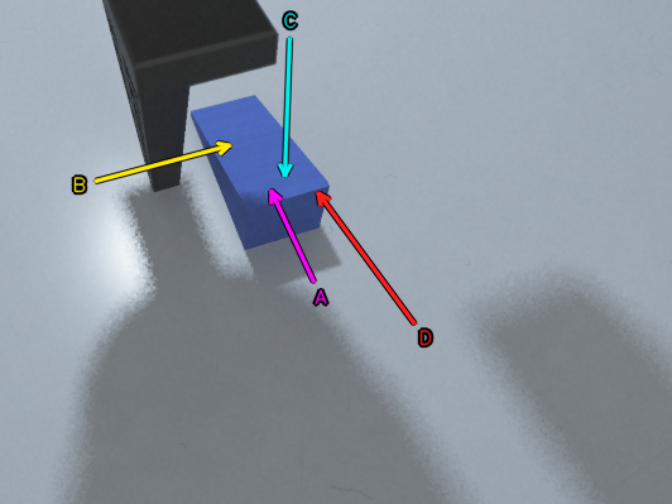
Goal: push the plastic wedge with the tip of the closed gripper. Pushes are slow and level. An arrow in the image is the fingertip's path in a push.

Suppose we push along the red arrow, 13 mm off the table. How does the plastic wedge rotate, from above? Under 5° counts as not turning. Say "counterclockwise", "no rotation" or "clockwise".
counterclockwise
